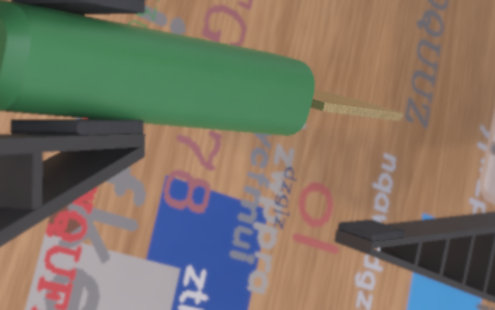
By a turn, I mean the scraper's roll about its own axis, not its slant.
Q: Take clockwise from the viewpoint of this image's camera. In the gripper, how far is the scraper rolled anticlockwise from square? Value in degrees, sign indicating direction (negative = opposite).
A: -13.3
